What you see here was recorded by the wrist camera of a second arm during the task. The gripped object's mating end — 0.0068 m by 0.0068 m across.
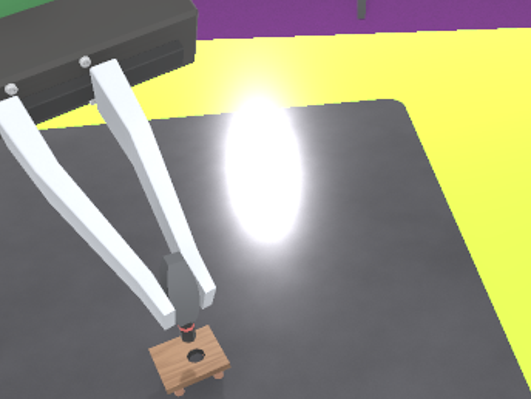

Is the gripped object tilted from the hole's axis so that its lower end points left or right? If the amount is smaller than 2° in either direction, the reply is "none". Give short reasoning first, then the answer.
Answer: Lower end at [188, 337]
30 mm back along its center line: [180, 291]
If it were straight, that would be at [175, 292]
The difference has a component of 5.0 px right
At about 2.36 px/mm, that's 5.0 / 2.36 = 2.1 mm
Its back end leans asin(2.1 / 30) = 4° that way, so its lower end points left
Answer: left

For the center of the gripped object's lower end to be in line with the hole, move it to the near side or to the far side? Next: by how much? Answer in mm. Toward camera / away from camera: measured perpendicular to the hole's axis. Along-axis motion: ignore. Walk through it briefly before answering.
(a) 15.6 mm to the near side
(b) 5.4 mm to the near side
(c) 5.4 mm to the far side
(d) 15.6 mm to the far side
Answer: Lower end at [188, 337], hole at [195, 355]
Gap along the axis ≈ 7.7 mm
Pushed straight in, it lands at [191, 347]
Its miss has a component of 8.6 px to the far side
Scale that way ≈ 1.58 px/mm
Offset = 8.6 / 1.58 = 5.4 mm
Answer: b
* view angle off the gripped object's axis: 42°
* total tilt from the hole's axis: 4°
